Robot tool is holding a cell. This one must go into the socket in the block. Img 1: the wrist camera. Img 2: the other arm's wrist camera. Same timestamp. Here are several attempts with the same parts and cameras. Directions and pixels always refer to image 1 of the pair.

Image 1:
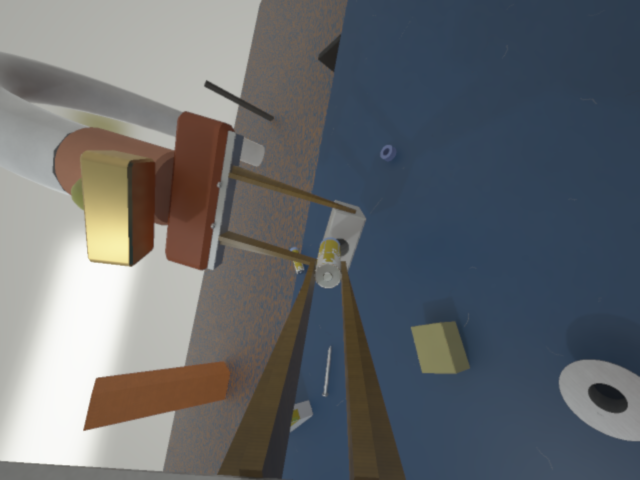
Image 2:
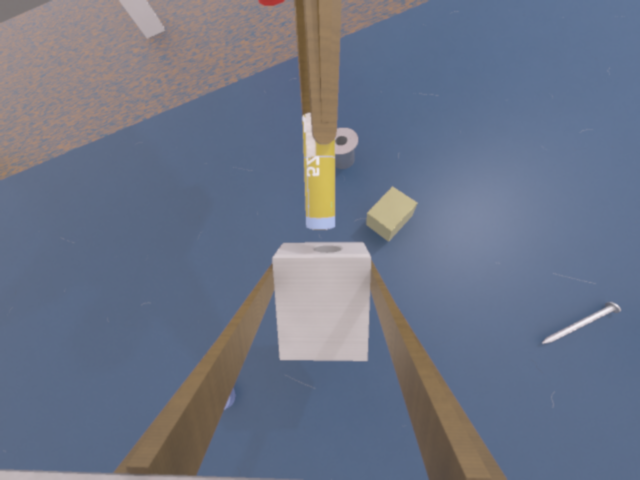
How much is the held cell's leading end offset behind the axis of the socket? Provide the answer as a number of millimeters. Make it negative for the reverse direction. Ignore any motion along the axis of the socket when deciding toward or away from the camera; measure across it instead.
-5
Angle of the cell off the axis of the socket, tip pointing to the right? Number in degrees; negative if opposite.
0
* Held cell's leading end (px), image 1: [330, 246]
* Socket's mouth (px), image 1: [339, 247]

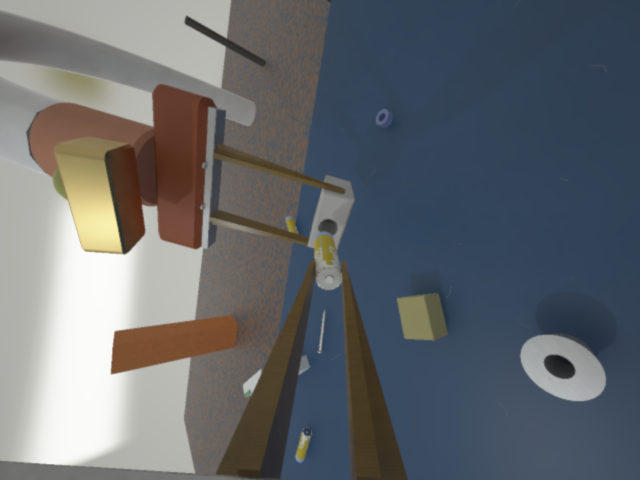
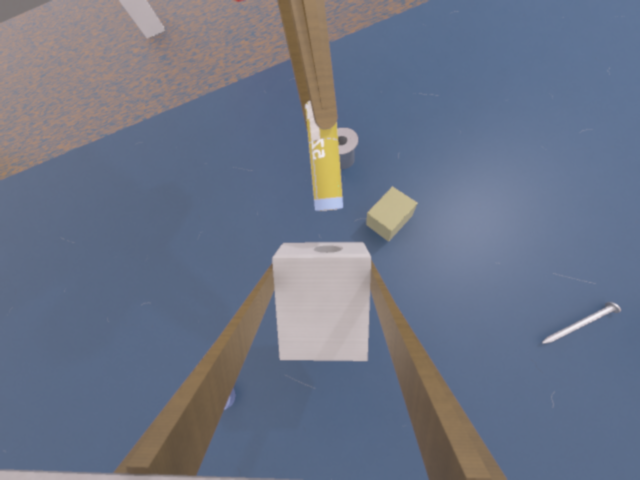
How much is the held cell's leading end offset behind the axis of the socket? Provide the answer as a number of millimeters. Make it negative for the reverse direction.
1
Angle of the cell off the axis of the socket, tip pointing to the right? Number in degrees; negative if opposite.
-6
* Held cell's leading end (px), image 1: [323, 240]
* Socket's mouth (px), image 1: [328, 228]

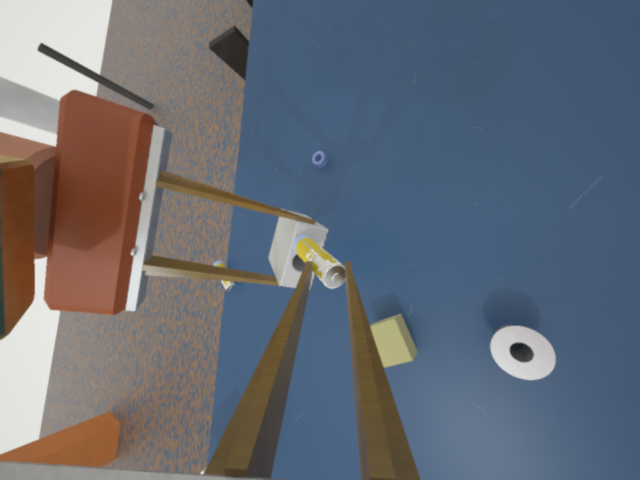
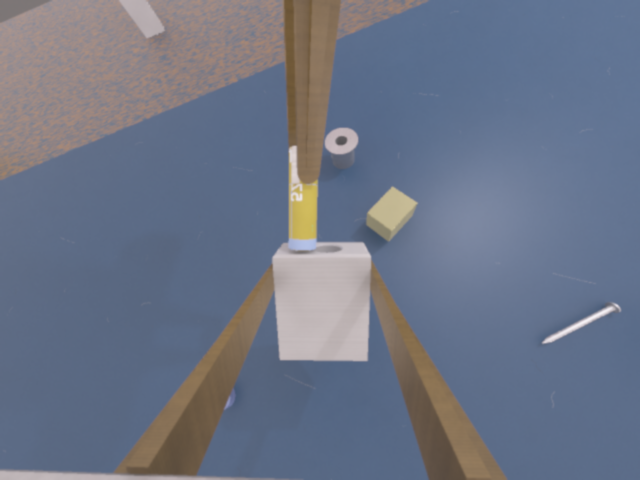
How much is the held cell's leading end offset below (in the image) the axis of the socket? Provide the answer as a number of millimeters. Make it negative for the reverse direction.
-14
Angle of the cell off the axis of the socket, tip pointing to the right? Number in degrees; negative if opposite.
-6
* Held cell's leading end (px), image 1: [302, 244]
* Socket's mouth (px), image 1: [302, 261]

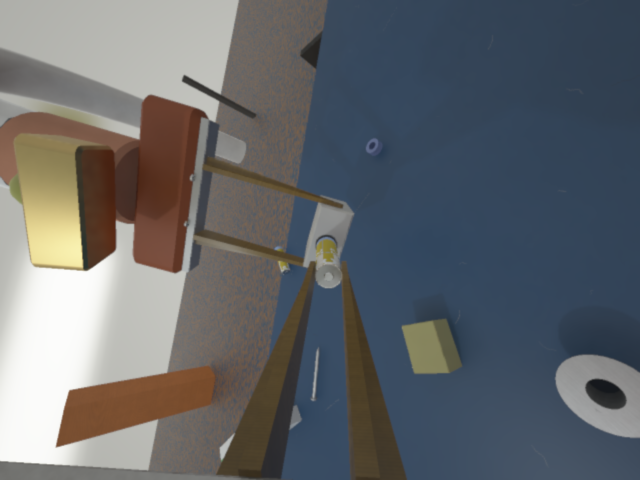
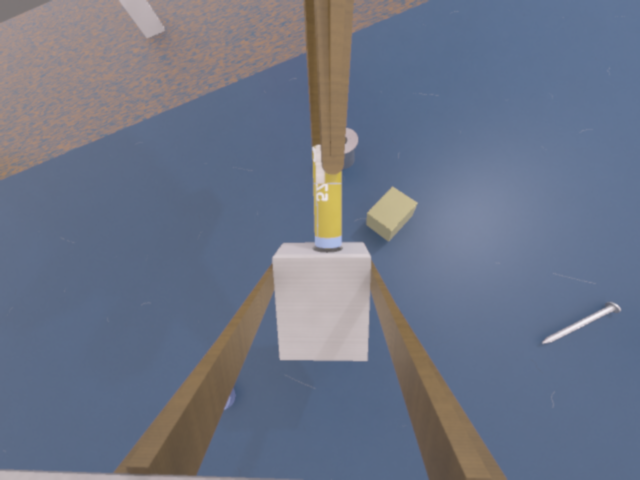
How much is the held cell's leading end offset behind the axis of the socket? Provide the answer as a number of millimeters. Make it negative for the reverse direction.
0
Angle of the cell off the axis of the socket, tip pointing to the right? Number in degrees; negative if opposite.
0
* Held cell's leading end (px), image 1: [326, 246]
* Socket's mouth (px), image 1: [326, 245]

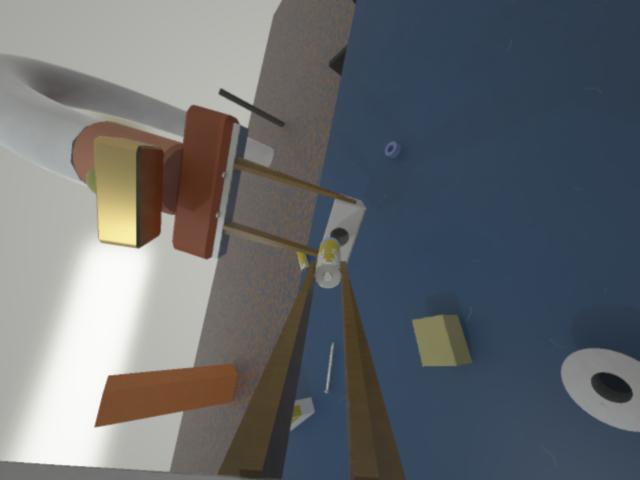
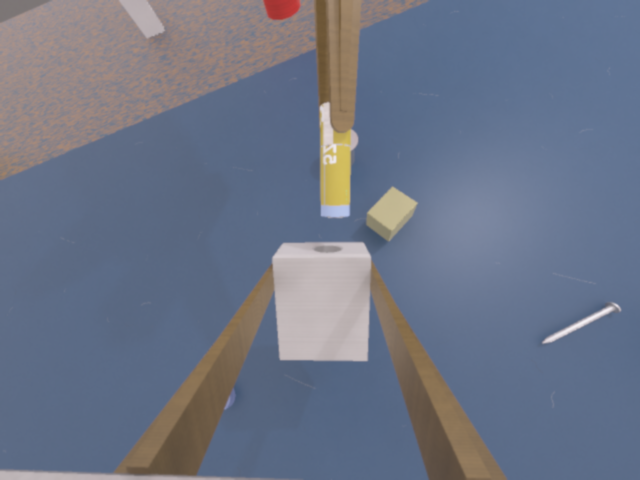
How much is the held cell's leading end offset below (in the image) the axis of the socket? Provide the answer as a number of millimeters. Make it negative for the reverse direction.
2
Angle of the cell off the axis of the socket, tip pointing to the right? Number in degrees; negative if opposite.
-2
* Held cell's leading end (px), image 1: [330, 246]
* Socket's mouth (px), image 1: [339, 237]
